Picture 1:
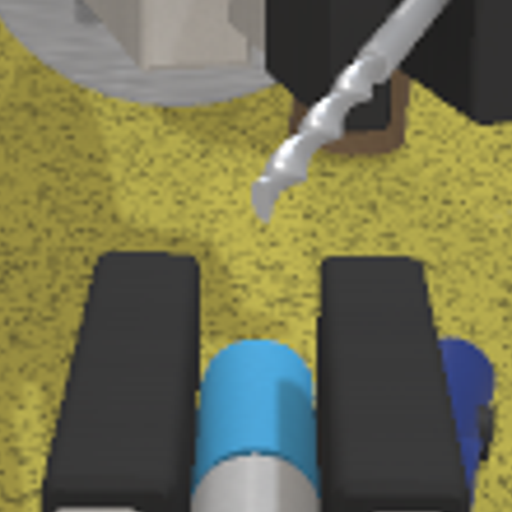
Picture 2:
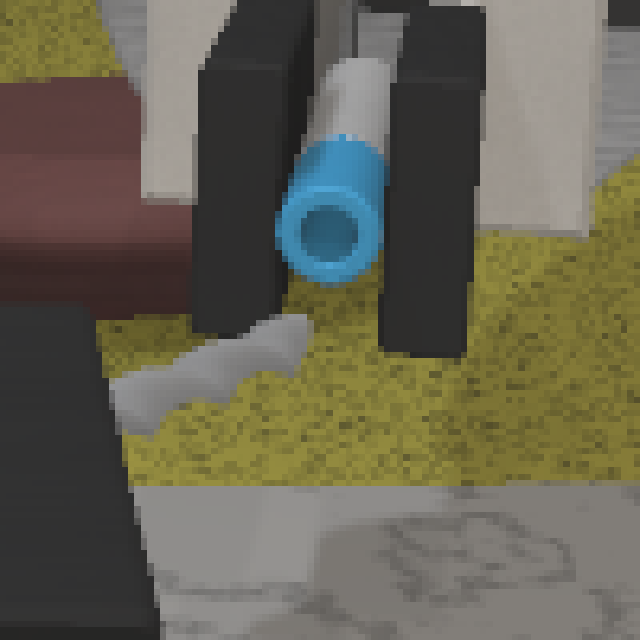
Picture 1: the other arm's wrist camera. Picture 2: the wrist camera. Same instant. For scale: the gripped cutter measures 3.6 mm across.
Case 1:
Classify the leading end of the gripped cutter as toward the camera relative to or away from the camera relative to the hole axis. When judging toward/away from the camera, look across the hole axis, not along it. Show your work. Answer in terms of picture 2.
Picture 2: leading end at x=296, y=341, hole at x=328, y=236
Picture 1: leading end at x=261, y=201, hole at x=257, y=388
Let g be the gap along the axis, d the offset away from picture 2's camera, and s the offset to the right in picture 2
s ≈ -0.4 mm
In picture 2 it looks 6.6 mm out along the axis: 0.29 g + 0.96 d = 6.6
In picture 1 it looks 14.6 mm out along the axis: 0.45 g - 0.88 d - 0.16 s = 14.6
Solving: g = 28.8 mm, d = -1.8 mm
Answer: toward

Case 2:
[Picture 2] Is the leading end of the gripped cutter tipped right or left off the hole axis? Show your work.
Leading end at x=296, y=341
20 mm back along its center line: x=141, y=404
If it were straight, that would be at x=265, y=462
The difference has a component of 134.4 px left
At about 19.04 px/mm, that's 134.4 / 19.04 = 7.1 mm
Its rear end leans asin(7.1 / 20) = 21° that way, so its leading end points right
Answer: right

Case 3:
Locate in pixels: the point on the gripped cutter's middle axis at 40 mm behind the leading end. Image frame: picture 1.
x=400, y=32

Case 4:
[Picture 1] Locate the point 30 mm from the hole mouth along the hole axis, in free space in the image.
x=260, y=218

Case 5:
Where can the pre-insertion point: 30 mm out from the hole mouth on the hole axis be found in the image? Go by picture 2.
x=293, y=375

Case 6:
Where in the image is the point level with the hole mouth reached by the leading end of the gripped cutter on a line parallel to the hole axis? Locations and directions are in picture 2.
x=329, y=211

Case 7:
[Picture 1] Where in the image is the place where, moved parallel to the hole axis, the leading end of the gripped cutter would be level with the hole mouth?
x=258, y=363

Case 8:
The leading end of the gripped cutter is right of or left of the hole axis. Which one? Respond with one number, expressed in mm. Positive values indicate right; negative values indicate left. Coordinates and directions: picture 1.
0.0
